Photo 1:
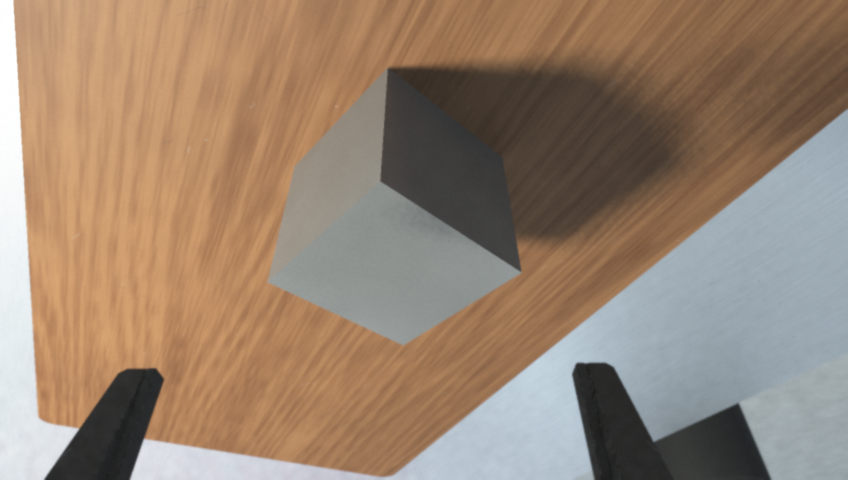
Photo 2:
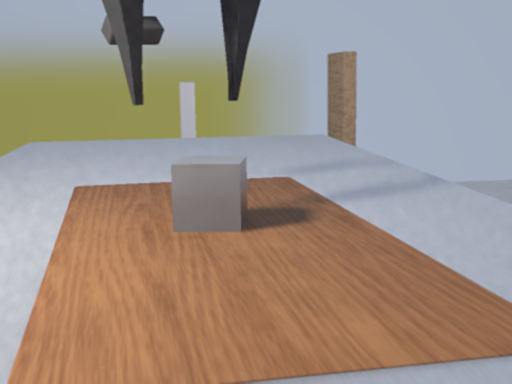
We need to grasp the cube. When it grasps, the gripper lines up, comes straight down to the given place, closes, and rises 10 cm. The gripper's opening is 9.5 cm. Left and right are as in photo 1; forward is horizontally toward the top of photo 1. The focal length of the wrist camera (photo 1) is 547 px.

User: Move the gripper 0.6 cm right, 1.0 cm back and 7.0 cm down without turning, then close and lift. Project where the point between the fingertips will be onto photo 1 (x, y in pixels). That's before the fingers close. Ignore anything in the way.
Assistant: (400, 194)

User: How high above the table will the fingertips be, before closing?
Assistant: 4.1 cm

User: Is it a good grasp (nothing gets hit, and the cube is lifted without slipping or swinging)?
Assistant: No.

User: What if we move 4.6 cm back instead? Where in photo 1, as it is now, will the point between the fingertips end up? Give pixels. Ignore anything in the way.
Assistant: (379, 448)
